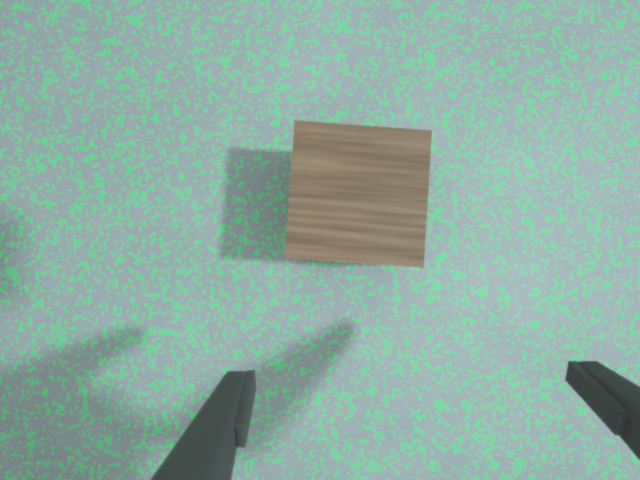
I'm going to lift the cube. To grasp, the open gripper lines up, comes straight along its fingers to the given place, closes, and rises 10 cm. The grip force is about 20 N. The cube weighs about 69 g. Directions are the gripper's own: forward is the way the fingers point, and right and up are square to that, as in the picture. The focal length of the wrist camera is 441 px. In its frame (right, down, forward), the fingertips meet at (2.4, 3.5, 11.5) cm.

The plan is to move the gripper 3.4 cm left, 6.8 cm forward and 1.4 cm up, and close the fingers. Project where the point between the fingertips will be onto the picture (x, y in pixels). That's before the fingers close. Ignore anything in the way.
(290, 243)

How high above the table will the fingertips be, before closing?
2.7 cm

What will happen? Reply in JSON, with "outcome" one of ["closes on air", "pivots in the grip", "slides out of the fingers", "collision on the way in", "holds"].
{"outcome": "collision on the way in"}
